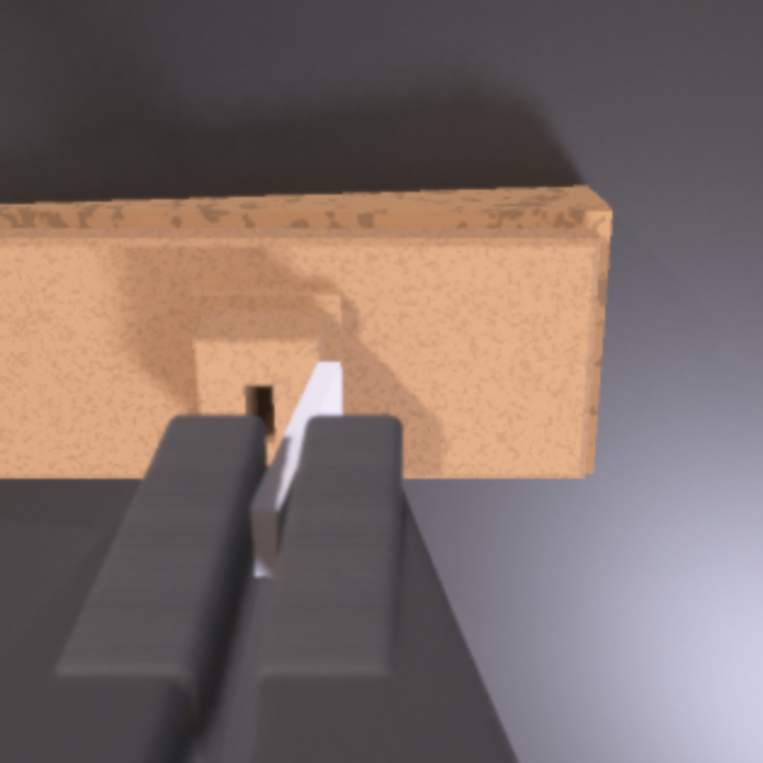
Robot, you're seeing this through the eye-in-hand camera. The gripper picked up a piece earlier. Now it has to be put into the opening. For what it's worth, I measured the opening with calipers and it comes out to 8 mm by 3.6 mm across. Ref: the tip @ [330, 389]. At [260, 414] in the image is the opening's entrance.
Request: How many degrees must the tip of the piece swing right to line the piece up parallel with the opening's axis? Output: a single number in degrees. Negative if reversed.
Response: -5.4
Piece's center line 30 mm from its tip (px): [280, 508]
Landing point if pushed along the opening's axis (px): [334, 364]
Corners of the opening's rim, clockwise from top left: [244, 385], [272, 385], [276, 443], [247, 443]

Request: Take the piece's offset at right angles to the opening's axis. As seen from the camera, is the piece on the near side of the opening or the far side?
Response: near

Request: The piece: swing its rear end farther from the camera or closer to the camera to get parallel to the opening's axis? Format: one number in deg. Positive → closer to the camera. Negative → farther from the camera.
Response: 1.5
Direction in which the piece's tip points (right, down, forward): [0.10, -0.42, 0.90]
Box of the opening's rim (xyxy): [244, 385, 276, 443]
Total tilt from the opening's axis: 5.6°
